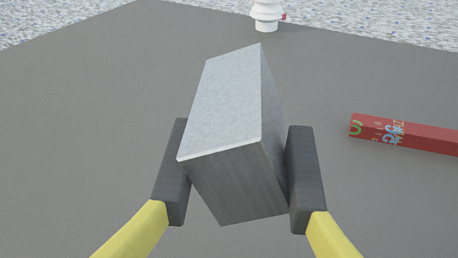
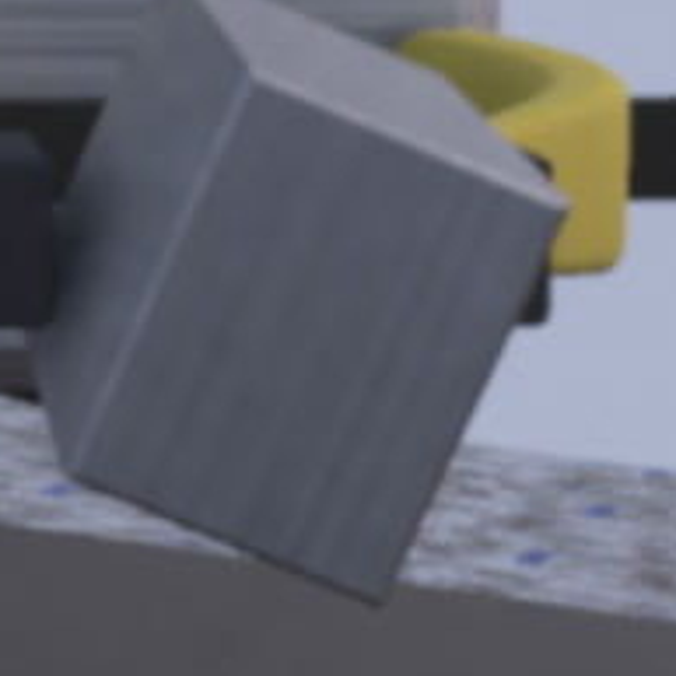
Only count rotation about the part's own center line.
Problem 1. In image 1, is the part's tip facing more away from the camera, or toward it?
Away
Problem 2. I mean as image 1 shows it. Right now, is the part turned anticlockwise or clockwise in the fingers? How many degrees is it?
Anticlockwise, 23°
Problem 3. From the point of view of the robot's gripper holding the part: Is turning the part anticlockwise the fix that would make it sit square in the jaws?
No
